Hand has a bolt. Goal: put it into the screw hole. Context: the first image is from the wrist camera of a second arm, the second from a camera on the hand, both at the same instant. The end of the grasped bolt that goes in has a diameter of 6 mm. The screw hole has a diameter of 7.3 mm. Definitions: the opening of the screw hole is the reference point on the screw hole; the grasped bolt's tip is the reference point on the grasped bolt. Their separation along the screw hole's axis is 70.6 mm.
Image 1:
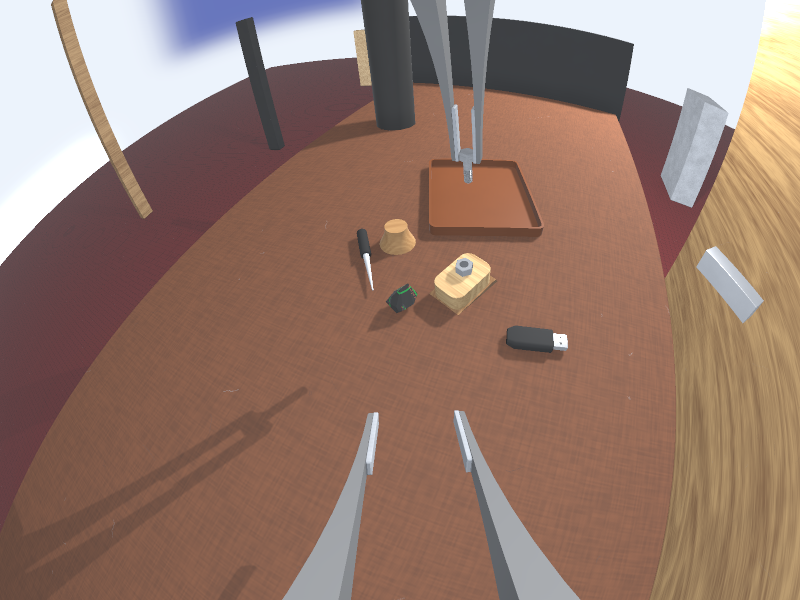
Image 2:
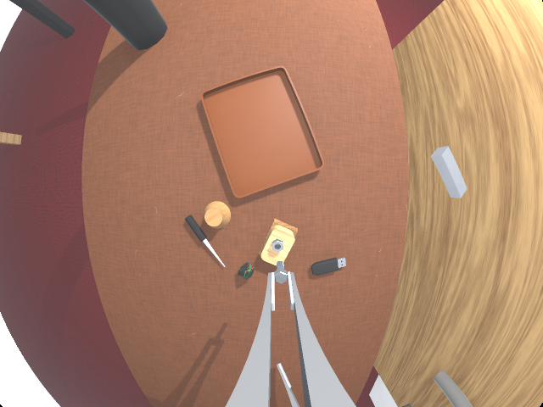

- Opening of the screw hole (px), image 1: x=464, y=264
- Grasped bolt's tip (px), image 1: x=468, y=181
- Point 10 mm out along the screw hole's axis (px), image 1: x=463, y=255
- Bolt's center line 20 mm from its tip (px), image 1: x=467, y=156
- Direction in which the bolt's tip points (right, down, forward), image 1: [0.16, 0.59, 0.80]
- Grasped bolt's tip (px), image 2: x=280, y=263
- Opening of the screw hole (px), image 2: x=277, y=246
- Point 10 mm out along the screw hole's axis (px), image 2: x=277, y=250
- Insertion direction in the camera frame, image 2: [0.01, -0.18, 0.98]
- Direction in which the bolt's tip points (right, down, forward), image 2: [0.01, -0.18, 0.98]
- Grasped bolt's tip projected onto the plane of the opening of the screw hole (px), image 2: x=278, y=235
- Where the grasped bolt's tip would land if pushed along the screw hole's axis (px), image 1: x=469, y=251
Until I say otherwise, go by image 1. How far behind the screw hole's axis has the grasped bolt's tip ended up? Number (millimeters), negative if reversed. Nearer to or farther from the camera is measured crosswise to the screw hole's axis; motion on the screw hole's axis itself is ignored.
13
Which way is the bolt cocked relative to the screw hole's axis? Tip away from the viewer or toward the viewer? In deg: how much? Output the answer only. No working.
0 degrees
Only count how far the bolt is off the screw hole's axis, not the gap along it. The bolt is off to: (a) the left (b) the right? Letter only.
b
